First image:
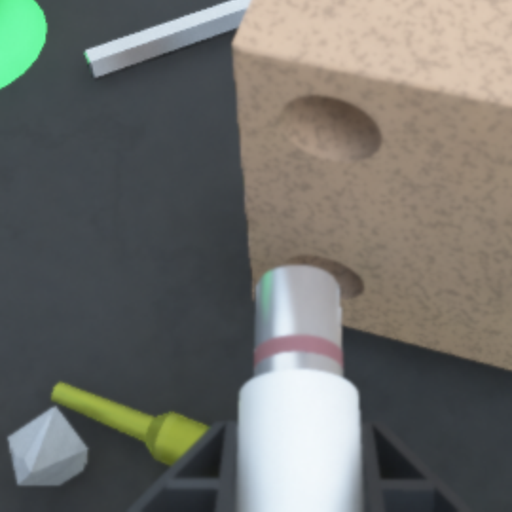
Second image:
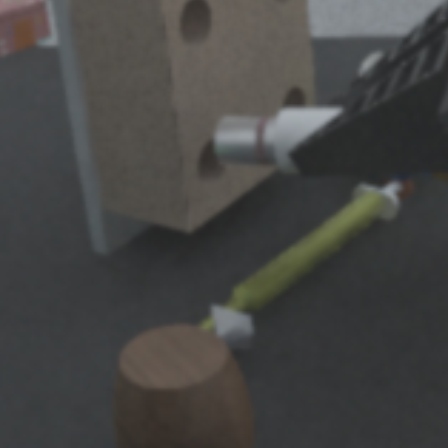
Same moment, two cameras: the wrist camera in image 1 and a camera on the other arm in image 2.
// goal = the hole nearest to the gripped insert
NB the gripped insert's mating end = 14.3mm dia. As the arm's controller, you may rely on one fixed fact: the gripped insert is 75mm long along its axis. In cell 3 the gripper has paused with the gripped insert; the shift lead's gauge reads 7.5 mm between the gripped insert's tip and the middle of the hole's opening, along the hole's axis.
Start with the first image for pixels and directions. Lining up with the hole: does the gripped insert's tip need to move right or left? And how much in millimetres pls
4.0 mm right
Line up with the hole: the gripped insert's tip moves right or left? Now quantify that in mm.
4.0 mm right
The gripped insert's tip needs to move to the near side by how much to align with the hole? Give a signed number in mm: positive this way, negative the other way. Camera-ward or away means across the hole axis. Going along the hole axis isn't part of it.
-9.1
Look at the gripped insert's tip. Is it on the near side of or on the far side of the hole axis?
near side
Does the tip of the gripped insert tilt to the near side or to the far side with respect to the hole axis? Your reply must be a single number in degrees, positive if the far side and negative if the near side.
6
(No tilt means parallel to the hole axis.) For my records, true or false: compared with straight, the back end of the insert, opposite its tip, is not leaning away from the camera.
True
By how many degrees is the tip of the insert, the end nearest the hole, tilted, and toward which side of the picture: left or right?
15° to the left
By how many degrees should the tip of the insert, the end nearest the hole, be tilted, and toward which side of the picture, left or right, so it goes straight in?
15° to the right
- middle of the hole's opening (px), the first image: (323,277)
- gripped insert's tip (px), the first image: (297,286)
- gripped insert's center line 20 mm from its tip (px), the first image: (298,400)
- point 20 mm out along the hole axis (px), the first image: (295,381)
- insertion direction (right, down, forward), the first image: [0.28, -0.72, 0.63]
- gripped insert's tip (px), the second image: (223,141)
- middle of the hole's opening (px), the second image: (212,162)
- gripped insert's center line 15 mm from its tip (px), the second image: (270,141)
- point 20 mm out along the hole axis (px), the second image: (266,173)
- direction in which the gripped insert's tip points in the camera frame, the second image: [-0.91, 0.02, 0.42]
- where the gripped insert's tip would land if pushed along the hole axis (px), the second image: (203,137)
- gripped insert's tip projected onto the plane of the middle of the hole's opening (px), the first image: (308,248)
